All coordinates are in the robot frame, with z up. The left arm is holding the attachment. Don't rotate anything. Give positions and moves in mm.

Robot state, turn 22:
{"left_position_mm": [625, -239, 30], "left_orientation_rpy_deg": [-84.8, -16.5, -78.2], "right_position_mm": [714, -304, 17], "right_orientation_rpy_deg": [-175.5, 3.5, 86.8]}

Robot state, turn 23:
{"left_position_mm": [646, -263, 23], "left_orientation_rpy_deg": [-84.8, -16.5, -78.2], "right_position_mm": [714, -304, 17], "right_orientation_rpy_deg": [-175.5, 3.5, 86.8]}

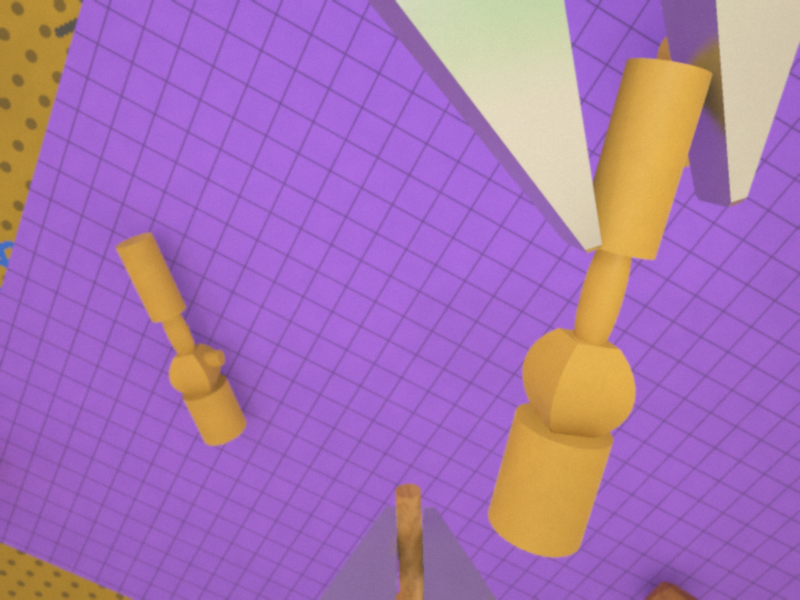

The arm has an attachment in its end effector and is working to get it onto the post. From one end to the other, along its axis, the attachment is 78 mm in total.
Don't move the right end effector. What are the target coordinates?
[714, -304, 17]
